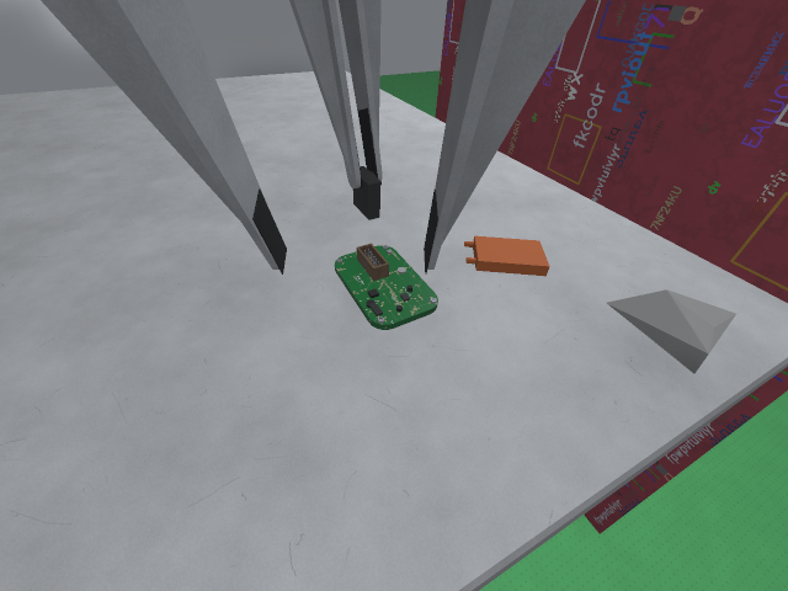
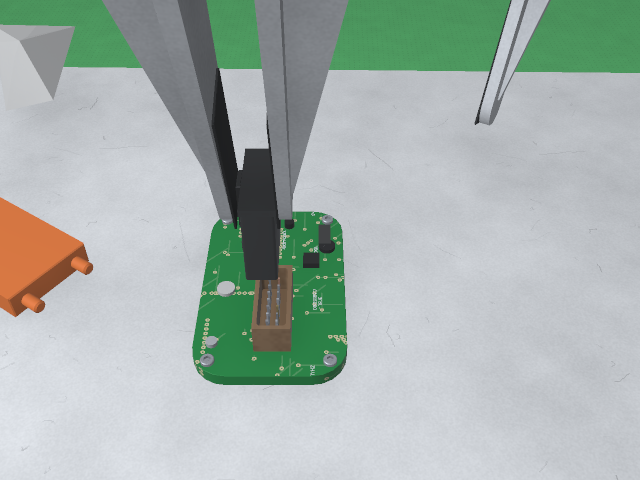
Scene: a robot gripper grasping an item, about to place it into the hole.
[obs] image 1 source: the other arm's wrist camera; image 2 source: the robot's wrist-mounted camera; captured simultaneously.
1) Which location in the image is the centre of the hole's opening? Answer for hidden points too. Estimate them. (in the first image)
[372, 255]

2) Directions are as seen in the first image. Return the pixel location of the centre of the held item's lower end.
[366, 210]

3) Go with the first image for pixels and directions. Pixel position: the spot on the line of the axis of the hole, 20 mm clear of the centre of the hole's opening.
[372, 230]

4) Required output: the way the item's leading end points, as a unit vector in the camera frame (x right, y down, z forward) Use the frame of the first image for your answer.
[-0.02, 0.76, 0.64]

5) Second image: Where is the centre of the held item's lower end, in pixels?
[264, 249]

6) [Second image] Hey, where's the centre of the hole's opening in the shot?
[272, 295]

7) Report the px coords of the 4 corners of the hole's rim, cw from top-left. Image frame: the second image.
[260, 268], [288, 268], [285, 325], [256, 325]

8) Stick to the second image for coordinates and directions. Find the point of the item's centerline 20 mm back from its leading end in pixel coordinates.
[260, 193]

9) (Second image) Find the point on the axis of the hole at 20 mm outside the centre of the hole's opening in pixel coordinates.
[269, 250]

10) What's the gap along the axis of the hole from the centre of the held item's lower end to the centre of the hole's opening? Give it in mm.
29.9 mm

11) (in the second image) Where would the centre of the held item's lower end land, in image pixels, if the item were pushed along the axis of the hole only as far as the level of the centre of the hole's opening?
[269, 319]

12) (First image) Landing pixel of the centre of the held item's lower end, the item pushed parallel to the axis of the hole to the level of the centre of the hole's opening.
[366, 247]

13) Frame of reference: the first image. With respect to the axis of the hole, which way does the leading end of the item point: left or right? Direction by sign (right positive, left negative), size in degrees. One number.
0

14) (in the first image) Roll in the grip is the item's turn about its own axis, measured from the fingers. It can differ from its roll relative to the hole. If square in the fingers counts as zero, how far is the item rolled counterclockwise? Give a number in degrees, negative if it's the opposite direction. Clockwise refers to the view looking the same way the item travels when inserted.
0

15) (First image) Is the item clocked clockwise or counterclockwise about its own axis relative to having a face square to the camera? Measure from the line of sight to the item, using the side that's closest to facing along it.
Counterclockwise

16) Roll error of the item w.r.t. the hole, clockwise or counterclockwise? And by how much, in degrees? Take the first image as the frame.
0°

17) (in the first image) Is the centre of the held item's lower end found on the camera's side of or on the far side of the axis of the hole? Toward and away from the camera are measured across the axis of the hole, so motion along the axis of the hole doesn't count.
Far side

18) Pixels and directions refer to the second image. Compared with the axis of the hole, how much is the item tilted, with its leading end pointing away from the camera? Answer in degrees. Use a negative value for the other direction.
0

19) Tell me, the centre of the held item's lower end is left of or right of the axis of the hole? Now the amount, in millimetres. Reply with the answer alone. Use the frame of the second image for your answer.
Left, 1.6 mm

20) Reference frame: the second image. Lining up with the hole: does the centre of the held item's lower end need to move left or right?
Right
